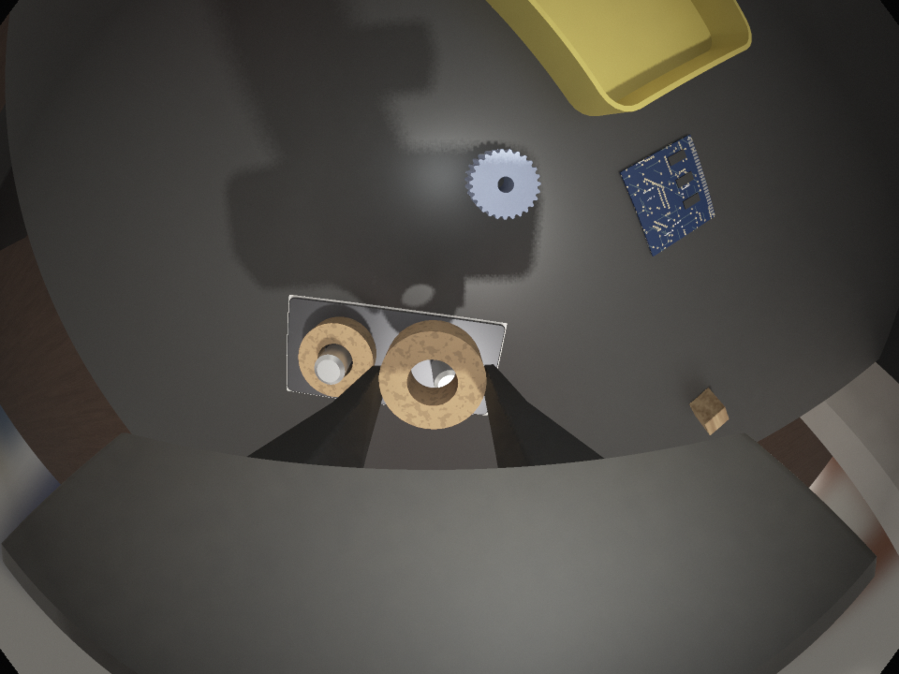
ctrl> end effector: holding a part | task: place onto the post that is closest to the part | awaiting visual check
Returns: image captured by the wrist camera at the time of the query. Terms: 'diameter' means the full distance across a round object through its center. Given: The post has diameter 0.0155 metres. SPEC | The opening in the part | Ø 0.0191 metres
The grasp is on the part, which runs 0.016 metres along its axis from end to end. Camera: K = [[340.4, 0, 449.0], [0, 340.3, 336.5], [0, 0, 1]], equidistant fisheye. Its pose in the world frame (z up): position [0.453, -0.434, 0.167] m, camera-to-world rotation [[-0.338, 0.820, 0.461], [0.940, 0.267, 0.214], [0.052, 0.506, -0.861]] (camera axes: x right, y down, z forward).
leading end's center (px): (433, 366)
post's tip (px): (450, 386)
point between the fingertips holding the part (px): (433, 378)
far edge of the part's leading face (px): (443, 408)
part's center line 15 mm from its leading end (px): (432, 381)
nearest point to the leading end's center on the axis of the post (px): (454, 401)
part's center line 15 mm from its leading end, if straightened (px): (435, 380)
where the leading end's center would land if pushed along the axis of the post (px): (431, 354)
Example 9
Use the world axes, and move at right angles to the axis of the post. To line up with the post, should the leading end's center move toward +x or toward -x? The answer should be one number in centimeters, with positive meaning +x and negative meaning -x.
+1.2
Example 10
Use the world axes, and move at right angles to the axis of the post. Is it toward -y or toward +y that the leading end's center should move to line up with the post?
+y
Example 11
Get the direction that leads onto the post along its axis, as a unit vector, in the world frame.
[0.27, 0.04, -0.96]
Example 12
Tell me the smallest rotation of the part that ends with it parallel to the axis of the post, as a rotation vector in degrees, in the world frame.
[-4, -4, -1]
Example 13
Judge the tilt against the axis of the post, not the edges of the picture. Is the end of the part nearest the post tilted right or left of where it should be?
right
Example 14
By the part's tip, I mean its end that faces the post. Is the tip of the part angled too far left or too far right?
Too far right
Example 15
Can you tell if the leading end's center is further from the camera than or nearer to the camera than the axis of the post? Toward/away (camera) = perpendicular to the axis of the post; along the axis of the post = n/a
nearer
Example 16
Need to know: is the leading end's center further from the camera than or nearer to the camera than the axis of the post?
nearer
